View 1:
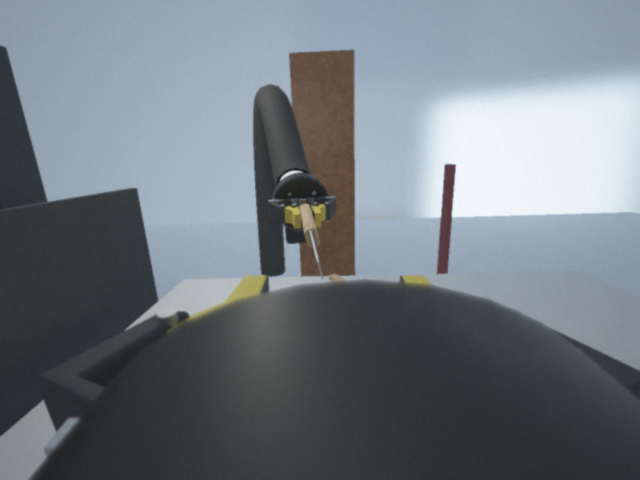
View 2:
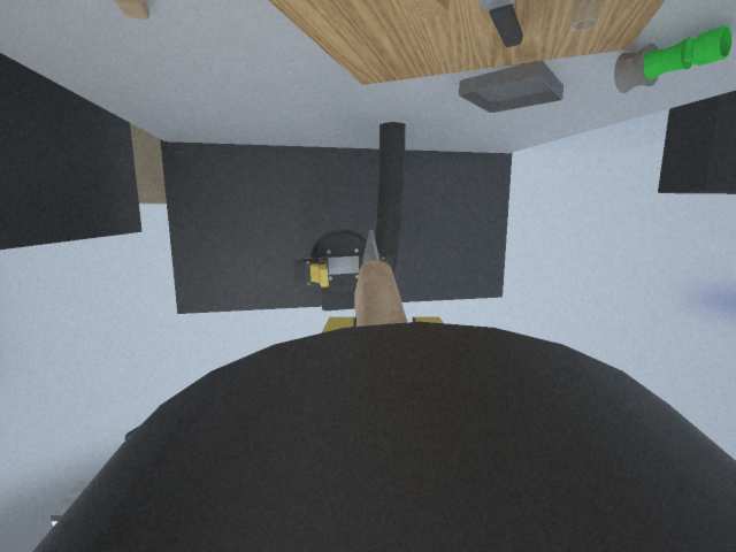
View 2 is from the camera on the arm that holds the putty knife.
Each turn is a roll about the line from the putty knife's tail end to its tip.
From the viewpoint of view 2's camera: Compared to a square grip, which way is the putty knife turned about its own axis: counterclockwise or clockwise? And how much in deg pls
Clockwise, 13°
